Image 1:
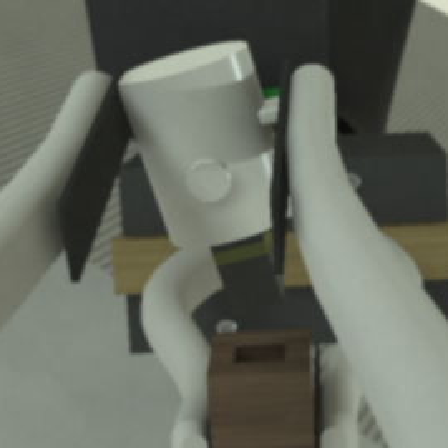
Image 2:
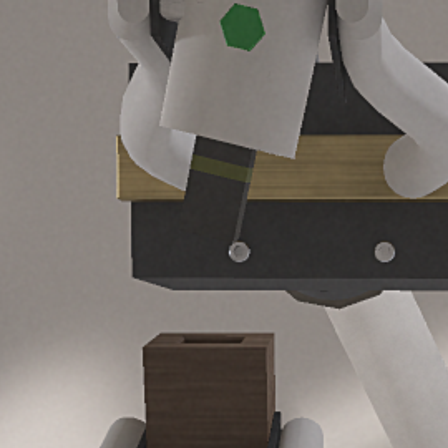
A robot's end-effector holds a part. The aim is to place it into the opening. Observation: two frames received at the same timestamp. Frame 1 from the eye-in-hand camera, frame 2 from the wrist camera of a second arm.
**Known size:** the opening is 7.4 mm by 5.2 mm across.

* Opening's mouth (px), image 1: [260, 351]
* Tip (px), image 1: [260, 301]
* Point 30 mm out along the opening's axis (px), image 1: [247, 158]
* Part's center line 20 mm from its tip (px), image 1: [216, 168]
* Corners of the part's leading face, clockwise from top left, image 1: [236, 299], [286, 286], [284, 303], [233, 316]
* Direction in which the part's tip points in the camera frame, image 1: [0.26, 0.92, 0.30]
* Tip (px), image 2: [208, 235]
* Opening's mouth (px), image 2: [211, 339]
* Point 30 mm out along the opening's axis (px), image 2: [203, 83]
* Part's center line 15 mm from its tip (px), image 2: [232, 116]
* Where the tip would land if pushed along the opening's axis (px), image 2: [211, 330]
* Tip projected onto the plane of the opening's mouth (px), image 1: [265, 380]
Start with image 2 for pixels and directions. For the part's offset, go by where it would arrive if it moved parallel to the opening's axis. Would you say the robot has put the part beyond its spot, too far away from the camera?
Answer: Yes
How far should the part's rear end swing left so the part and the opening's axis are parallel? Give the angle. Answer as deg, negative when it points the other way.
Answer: 13
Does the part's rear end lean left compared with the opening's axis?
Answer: No
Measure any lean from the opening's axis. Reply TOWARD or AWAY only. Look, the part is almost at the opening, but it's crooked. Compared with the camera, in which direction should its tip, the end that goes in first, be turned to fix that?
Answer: TOWARD
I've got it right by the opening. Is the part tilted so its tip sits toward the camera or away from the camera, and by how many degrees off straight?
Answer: Tip away from the camera, 2°
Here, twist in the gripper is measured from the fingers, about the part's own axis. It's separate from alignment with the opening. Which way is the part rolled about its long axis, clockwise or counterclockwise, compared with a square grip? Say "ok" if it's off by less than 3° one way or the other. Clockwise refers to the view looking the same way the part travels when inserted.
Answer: ok
